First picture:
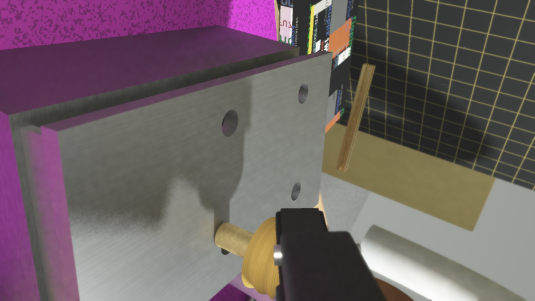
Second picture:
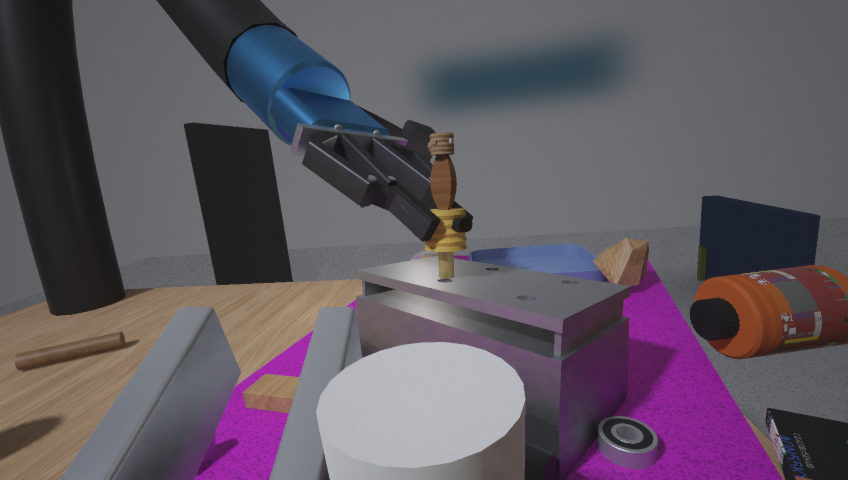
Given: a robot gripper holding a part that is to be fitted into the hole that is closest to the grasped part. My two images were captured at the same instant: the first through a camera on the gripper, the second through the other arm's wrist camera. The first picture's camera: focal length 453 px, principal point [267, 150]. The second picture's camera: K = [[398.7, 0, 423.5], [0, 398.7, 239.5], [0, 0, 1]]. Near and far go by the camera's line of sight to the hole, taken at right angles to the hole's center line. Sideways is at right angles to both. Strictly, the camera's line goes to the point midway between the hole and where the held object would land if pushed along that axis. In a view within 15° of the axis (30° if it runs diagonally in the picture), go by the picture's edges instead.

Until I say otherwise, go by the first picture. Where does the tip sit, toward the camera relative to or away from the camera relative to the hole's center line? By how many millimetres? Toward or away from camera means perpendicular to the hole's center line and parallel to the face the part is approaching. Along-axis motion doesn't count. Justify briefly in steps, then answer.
The first picture: tip at [222, 233], hole at [228, 242]
The second picture: tip at [446, 277], hole at [445, 280]
Let g be the gap along the axis, d the offset away from the first picture's camera, and s the offset downward in the first picture
s ≈ -2.2 mm
In the first picture it looks -3.3 mm out along the axis: 0.87 g + 0.49 d = -3.3
In the second picture it looks 2.0 mm out along the axis: 0.97 g - 0.22 d - 0.04 s = 2.0
Solving: g = 0.3 mm, d = -7.3 mm
Answer: toward, 7.3 mm
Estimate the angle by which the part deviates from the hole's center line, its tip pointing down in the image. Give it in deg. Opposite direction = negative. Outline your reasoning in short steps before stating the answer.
Tip at [222, 233]
20 mm back along its center line: [269, 254]
If it were straight, that would be at [270, 252]
The difference has a component of 2.5 px down in the image
At about 3.05 px/mm, that's 2.5 / 3.05 = 0.8 mm
Its rear end leans asin(0.8 / 20) = 2° that way, so its tip points up in the image
Answer: -2
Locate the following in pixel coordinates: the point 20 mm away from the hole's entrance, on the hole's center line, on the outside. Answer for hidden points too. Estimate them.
[275, 261]
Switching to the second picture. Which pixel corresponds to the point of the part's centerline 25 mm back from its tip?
[445, 235]
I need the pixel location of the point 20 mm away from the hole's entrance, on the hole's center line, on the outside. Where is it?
[445, 246]
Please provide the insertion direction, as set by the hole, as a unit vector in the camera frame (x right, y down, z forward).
[0.00, 0.99, 0.13]
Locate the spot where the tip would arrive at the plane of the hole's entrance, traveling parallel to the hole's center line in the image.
[446, 277]
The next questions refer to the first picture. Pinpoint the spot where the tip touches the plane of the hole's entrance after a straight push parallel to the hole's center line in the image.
[221, 233]
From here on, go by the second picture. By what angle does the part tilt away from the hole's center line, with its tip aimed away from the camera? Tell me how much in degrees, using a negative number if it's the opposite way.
1
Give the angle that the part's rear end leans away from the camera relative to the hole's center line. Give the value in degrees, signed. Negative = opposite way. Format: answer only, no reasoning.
-1
